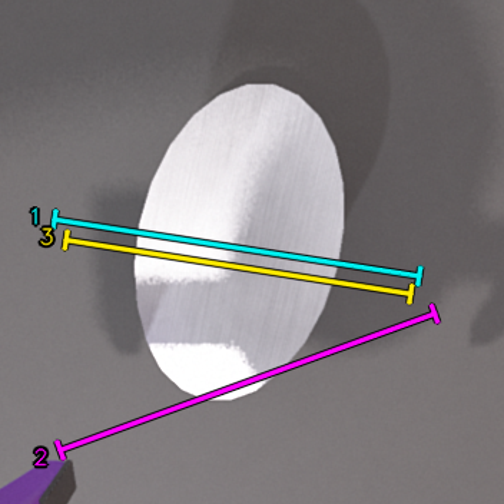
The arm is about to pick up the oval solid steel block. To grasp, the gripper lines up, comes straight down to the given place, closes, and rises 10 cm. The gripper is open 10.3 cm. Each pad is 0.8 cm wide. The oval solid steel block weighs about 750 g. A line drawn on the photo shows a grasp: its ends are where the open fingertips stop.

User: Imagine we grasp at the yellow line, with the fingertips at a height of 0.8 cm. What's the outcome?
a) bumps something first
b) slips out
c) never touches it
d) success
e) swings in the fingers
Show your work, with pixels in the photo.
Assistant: Open fingertips: (66, 240) and (410, 293)
Way in: clear.
The fingers overlap it by 2.5 cm from their tips.
Width at the pads: 4.7 cm
Once gripped, the pads press on it about 5° from head-on.
Weight: about 750 g
Center of mass: (239, 240), 0.8 cm horizontally from the middle of where it's gripped
The pads can hold that.
Answer: d
